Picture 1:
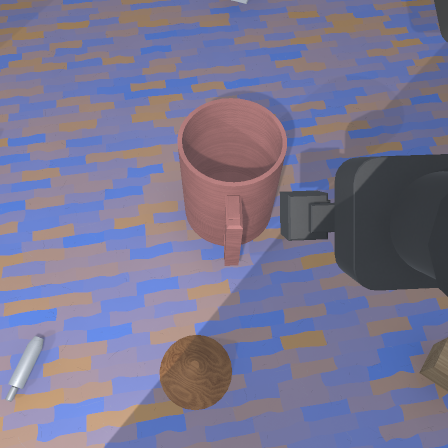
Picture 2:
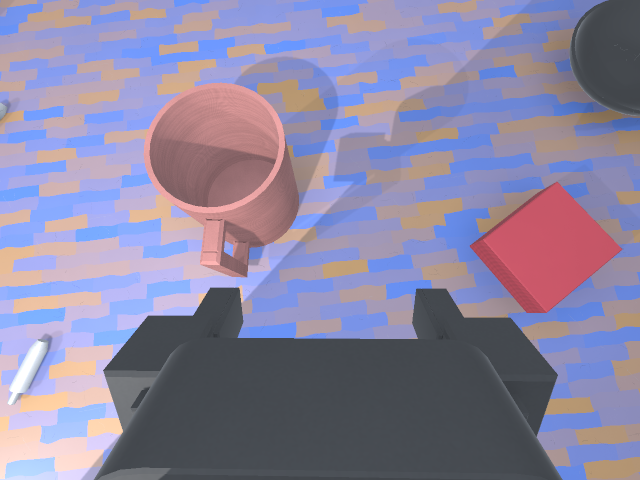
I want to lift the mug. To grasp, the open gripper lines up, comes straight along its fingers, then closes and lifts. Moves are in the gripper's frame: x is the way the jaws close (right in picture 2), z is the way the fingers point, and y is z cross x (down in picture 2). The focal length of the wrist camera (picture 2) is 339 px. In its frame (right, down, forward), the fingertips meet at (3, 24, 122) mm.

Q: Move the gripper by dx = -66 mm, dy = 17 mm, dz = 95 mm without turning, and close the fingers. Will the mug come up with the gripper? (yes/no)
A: yes
